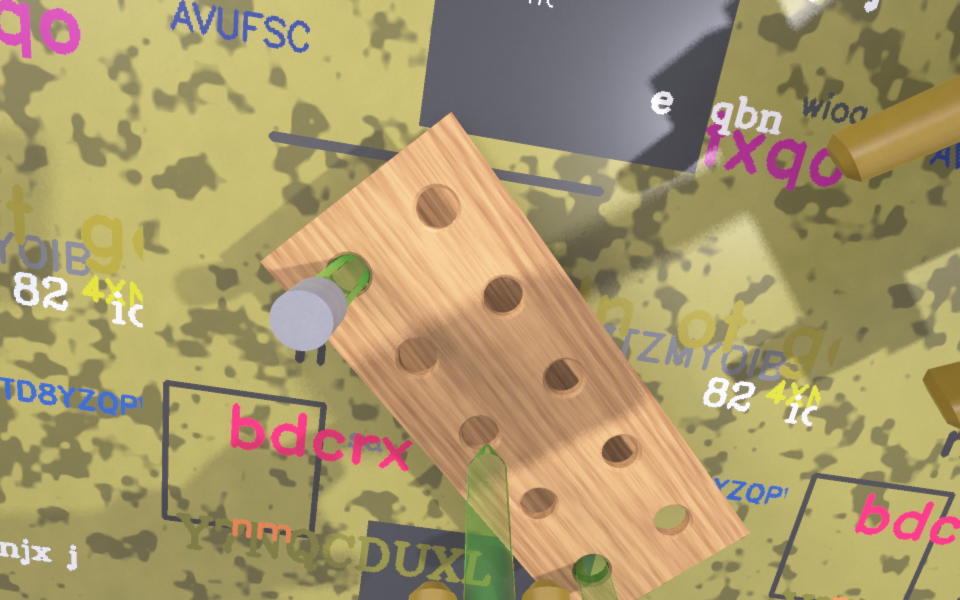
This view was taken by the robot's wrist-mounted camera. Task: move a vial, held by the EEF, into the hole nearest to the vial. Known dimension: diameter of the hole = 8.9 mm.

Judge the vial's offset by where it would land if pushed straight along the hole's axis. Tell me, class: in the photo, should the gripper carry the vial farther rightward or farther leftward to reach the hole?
It should carry it farther leftward.

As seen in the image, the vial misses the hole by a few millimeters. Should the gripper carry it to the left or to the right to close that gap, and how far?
To the left, 1.4 mm

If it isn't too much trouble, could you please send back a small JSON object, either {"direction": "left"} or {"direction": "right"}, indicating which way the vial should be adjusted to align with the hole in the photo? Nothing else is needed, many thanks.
{"direction": "left"}

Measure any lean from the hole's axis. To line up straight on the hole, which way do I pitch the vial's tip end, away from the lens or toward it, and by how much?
Away from the lens, 7°
